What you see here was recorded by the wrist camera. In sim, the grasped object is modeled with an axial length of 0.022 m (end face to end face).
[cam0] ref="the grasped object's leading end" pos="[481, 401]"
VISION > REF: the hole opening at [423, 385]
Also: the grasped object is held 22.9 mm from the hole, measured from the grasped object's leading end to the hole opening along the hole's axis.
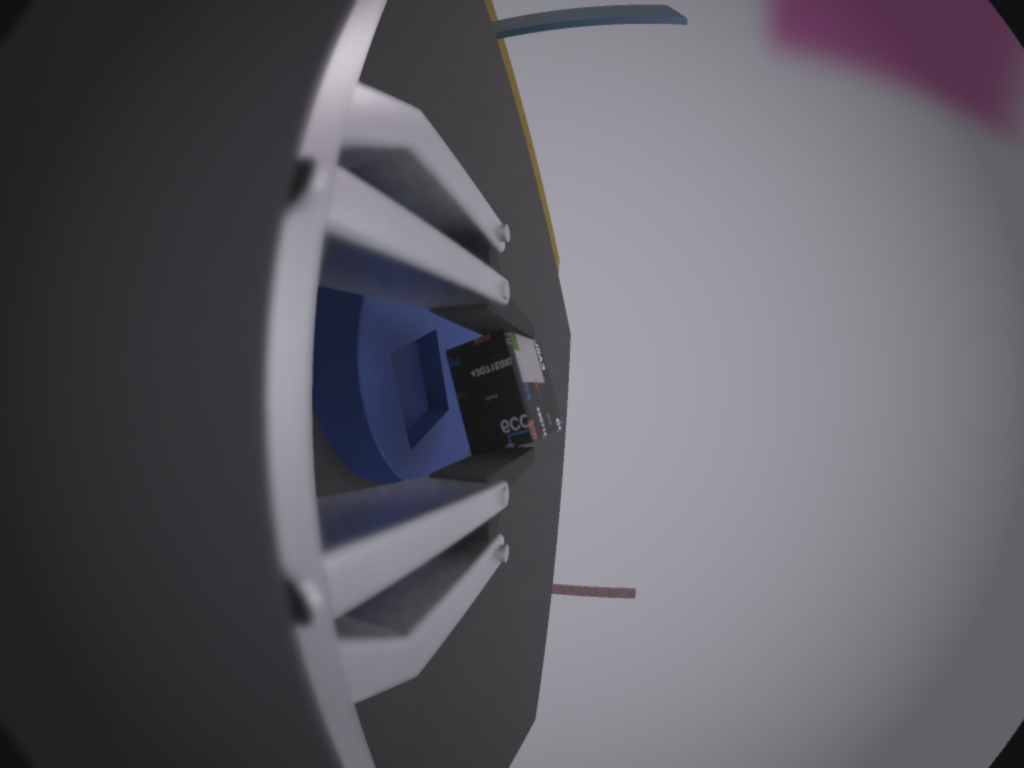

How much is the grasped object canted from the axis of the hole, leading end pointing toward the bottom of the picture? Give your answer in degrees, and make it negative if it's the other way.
16

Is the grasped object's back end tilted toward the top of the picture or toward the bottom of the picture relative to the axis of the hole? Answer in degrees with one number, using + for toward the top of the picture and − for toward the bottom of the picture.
16

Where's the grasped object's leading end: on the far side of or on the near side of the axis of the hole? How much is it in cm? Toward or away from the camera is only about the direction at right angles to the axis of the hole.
0.09 cm to the far side

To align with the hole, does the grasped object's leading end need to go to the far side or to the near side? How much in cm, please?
0.09 cm to the near side

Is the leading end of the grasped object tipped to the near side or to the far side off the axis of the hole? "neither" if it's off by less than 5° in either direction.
far side

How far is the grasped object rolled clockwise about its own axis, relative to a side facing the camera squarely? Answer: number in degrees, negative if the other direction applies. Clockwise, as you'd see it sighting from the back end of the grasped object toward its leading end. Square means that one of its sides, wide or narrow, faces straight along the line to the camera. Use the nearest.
6

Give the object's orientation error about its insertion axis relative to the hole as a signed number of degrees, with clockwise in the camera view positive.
22°

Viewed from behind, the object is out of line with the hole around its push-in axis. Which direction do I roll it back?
Counterclockwise

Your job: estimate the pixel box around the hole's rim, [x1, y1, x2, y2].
[390, 328, 449, 450]

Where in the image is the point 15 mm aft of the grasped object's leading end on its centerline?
[519, 390]

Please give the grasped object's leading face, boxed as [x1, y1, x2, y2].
[445, 353, 511, 454]

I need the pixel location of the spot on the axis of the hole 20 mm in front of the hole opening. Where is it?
[473, 385]

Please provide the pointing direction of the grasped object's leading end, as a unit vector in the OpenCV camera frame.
[-0.89, 0.28, 0.36]

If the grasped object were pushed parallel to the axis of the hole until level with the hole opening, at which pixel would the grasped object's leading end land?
[424, 400]

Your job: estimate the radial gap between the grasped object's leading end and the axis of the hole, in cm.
0.57
